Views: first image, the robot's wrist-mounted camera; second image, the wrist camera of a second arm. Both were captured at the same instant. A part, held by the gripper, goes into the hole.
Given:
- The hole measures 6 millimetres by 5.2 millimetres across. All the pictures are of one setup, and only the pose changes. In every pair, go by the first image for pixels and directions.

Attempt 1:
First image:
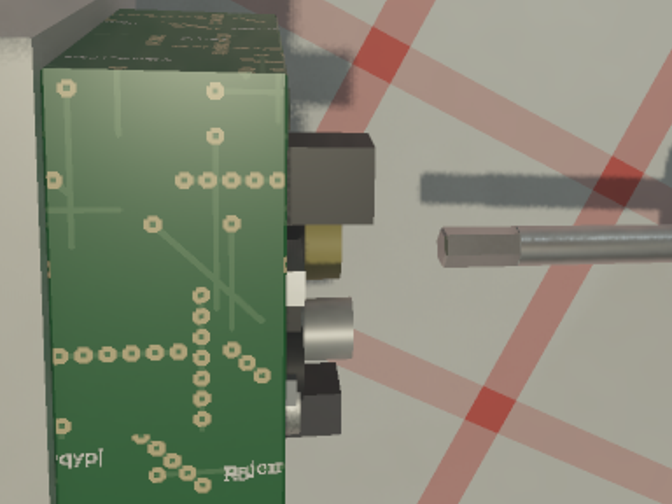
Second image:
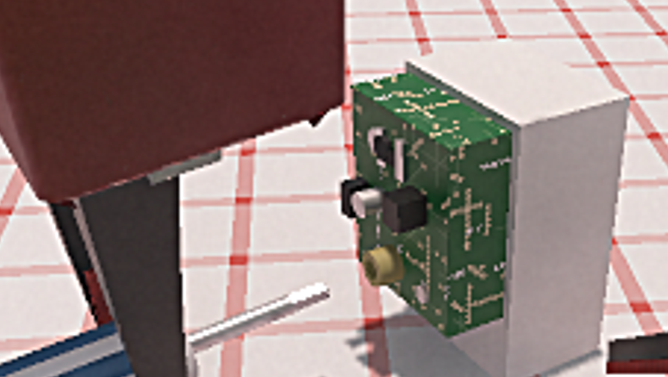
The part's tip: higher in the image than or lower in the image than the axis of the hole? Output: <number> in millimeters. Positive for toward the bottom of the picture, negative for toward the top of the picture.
+1.4
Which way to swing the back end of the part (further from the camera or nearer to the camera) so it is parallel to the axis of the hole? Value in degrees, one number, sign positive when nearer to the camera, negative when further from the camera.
+5
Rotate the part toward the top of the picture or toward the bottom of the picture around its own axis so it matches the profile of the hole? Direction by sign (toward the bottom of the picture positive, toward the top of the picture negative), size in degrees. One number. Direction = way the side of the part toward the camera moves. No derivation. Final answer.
-8
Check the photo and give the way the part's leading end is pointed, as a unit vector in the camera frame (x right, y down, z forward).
[-0.93, -0.01, -0.36]
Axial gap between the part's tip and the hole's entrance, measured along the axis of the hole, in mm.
13.0 mm

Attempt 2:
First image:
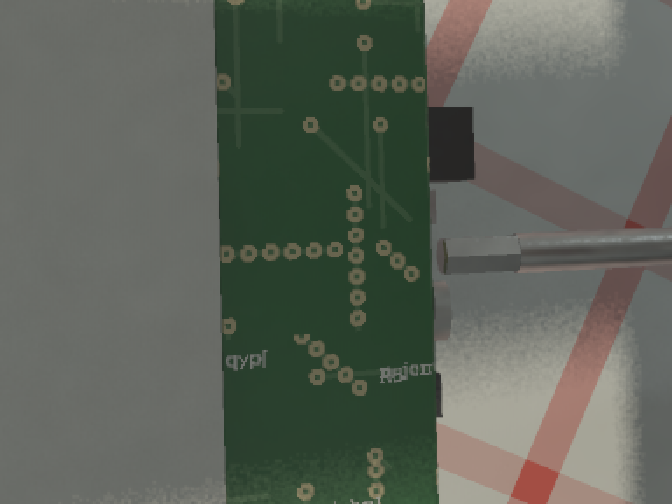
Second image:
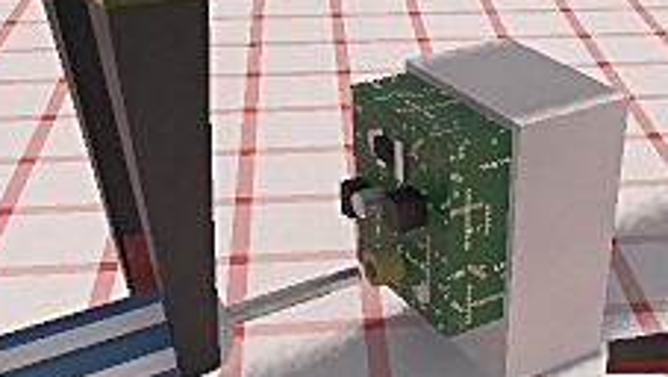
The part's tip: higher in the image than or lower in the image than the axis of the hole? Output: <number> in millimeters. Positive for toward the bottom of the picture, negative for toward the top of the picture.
0.0
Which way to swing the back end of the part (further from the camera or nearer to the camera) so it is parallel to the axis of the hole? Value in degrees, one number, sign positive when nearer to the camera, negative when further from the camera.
0
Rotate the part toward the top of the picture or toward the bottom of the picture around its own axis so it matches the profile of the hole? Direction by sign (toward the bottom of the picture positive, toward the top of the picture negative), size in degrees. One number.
0
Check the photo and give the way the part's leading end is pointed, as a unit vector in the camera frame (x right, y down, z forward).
[-0.93, 0.02, -0.36]
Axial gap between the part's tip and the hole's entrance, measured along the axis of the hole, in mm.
4.2 mm

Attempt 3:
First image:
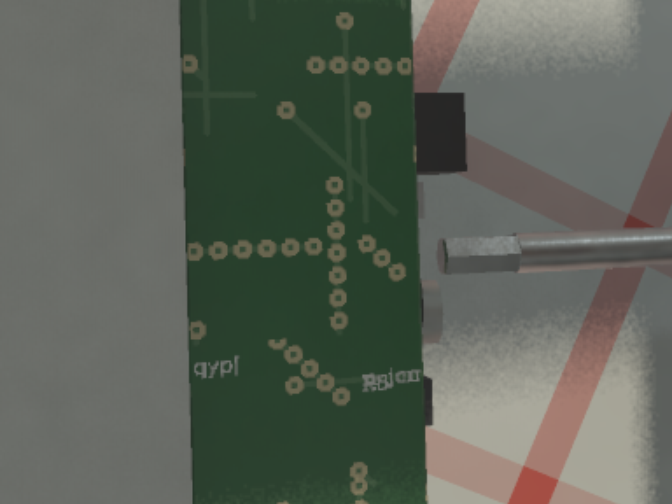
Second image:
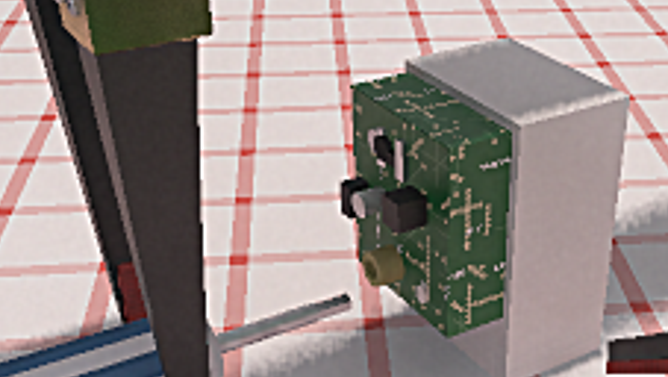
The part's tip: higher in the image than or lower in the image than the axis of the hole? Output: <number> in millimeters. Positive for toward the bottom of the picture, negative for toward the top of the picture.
+0.4
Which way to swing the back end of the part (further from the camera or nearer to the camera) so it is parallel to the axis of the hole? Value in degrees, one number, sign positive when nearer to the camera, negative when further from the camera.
0
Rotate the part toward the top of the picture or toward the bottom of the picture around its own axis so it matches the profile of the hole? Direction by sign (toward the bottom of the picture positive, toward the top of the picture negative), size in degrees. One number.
0
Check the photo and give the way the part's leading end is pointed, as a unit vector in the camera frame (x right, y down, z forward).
[-0.93, 0.02, -0.36]
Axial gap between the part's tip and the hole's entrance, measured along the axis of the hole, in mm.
7.3 mm

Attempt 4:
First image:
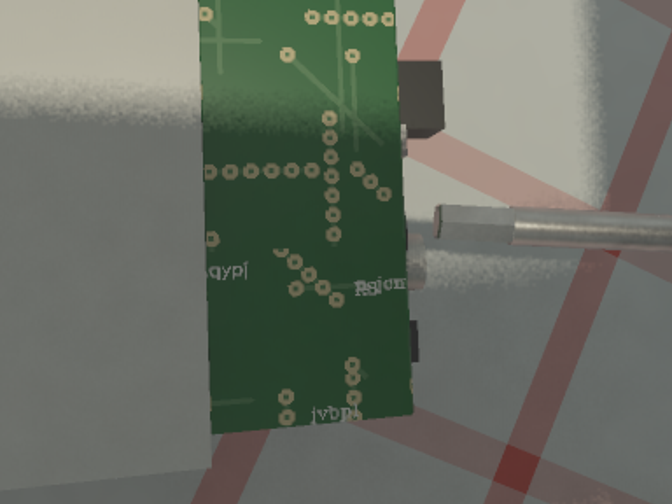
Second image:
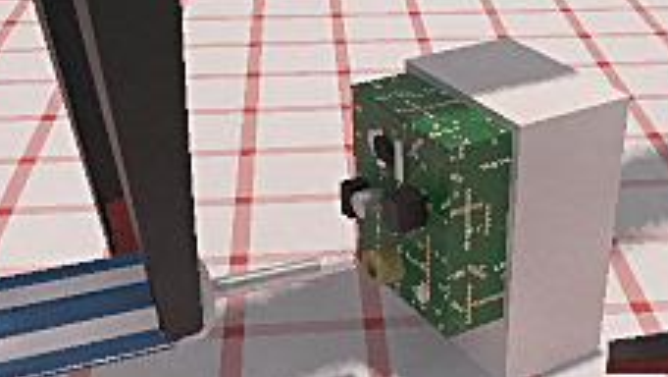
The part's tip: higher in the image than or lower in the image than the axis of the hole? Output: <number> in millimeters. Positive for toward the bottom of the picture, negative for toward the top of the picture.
-0.4
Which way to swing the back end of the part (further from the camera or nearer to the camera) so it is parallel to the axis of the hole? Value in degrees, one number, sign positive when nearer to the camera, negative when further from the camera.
-3
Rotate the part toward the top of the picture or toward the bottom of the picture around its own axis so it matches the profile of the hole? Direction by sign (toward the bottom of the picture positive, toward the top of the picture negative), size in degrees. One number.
-5
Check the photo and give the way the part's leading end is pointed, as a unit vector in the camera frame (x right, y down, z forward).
[-0.95, -0.06, -0.31]
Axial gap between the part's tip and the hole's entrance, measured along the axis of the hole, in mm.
5.6 mm

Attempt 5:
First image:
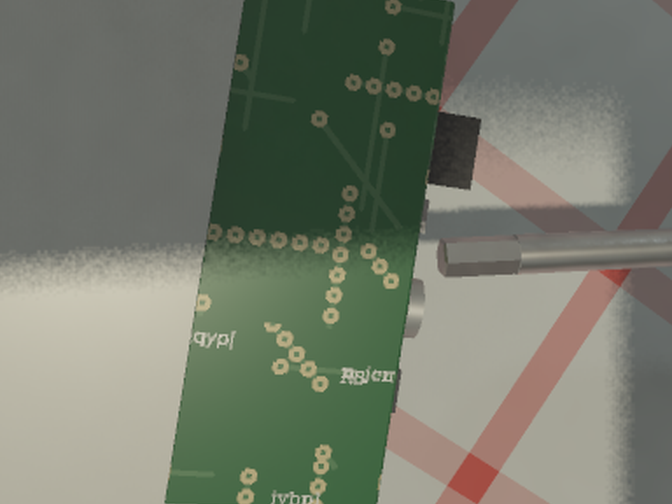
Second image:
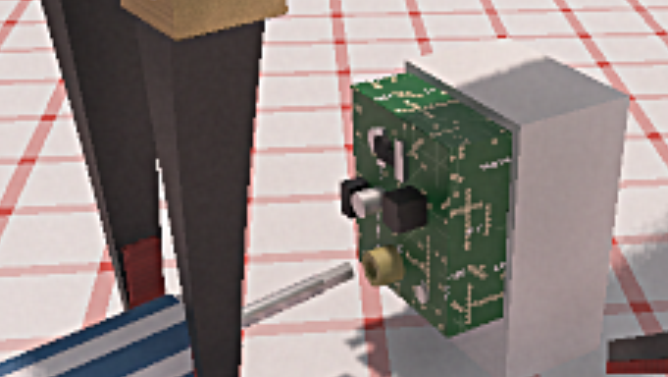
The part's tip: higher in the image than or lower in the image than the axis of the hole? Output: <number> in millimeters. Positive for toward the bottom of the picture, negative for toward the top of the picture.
+0.8
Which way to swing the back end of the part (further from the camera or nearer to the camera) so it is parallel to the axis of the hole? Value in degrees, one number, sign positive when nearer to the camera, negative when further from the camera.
-1
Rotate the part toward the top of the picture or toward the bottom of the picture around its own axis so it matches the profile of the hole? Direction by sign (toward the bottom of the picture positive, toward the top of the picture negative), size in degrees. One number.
-9
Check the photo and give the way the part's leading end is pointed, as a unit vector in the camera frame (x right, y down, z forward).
[-0.93, 0.02, -0.36]
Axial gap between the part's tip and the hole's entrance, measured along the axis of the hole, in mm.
6.3 mm

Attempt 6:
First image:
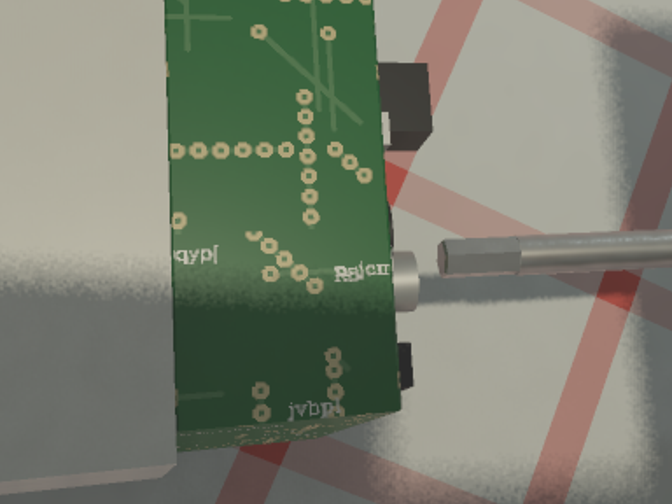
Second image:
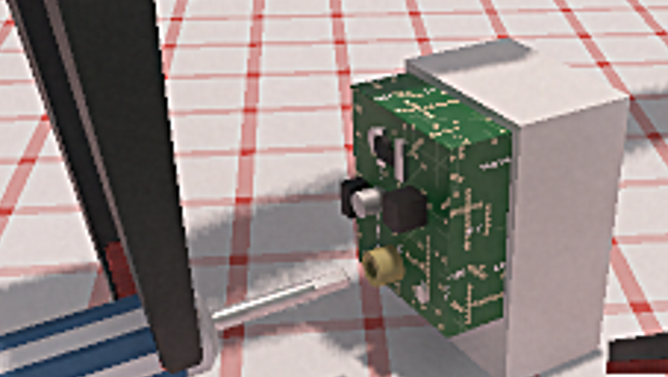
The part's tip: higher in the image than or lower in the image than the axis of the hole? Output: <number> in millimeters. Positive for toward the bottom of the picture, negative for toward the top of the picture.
+0.1
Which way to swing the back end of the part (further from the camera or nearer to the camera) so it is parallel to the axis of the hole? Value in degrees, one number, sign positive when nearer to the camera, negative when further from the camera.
0
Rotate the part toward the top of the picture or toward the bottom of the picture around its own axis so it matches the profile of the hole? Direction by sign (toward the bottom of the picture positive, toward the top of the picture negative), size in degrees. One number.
0
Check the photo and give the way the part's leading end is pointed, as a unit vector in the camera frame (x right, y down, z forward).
[-0.93, 0.02, -0.36]
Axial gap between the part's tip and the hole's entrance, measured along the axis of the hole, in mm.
8.0 mm
